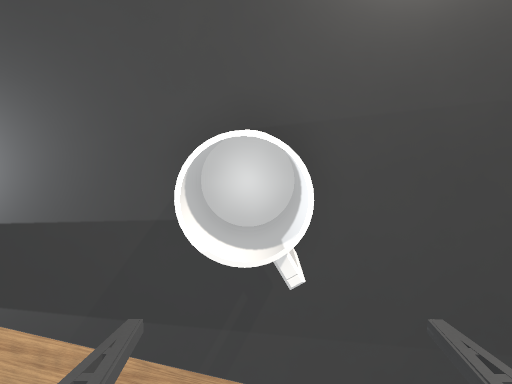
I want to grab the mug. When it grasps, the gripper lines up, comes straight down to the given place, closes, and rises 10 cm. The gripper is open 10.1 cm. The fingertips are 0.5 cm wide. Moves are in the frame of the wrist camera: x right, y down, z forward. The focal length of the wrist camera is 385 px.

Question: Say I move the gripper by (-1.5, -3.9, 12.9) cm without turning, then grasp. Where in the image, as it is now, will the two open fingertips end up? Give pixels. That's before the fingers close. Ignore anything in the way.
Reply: (175, 203) and (321, 203)

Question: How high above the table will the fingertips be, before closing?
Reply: 6.3 cm

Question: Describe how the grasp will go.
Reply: It's held firmly, and lifts cleanly.
